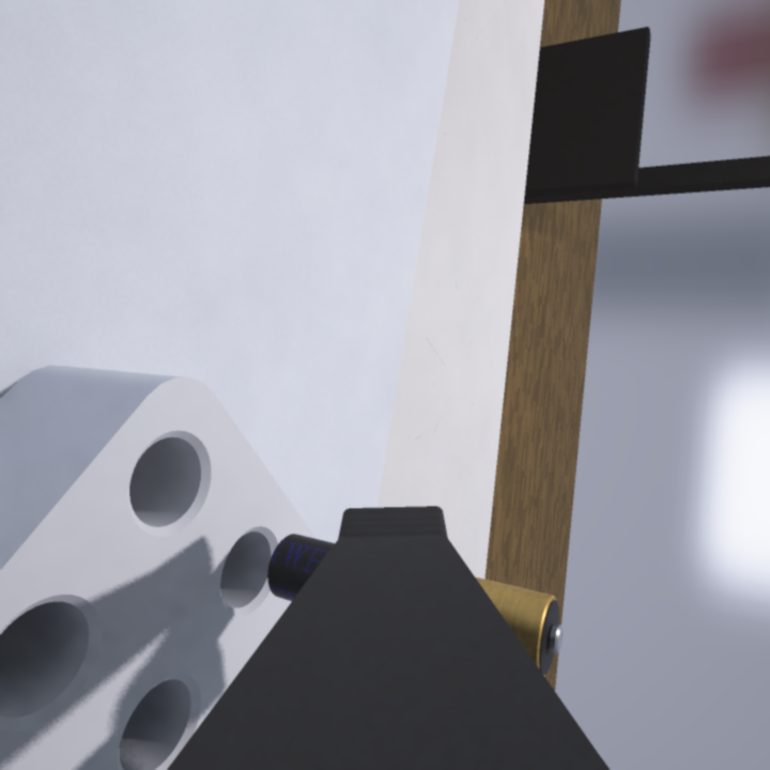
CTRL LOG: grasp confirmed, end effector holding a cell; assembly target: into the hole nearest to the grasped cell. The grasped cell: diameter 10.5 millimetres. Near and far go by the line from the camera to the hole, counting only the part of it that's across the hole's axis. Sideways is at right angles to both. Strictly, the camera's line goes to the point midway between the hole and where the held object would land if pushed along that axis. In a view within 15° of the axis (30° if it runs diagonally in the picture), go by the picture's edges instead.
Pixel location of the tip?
(286, 564)
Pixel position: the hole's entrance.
(251, 570)
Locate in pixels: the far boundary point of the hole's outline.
(272, 576)
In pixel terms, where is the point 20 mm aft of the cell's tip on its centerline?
(390, 593)
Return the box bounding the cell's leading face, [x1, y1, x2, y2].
[266, 534, 304, 595]
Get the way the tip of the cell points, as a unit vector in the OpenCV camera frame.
[-0.87, -0.07, 0.48]
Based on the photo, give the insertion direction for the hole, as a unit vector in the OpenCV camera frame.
[-0.88, -0.07, 0.47]
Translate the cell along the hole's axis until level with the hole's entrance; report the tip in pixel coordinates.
(251, 555)
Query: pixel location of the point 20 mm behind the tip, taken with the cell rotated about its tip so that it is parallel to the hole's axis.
(391, 593)
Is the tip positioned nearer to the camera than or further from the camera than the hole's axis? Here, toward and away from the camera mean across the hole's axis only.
nearer
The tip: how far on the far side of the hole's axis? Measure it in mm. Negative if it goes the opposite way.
-1.5
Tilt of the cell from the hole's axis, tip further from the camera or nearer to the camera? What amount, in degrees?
1° further
